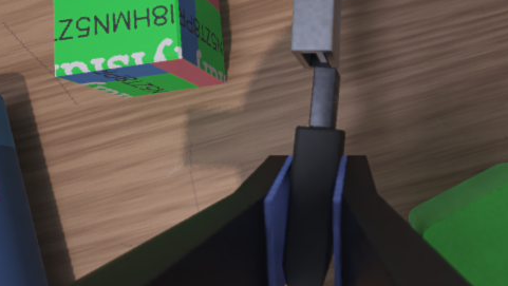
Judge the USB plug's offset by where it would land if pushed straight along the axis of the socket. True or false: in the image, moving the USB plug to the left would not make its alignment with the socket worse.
True
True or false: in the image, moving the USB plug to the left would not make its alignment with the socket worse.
True
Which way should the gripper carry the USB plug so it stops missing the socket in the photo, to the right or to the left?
It should carry it to the left.
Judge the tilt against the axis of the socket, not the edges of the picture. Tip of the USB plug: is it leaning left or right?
Right.
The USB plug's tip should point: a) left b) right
a
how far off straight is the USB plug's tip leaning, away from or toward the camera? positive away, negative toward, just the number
-5.1°
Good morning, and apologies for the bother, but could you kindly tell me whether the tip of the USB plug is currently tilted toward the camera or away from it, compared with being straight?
Toward
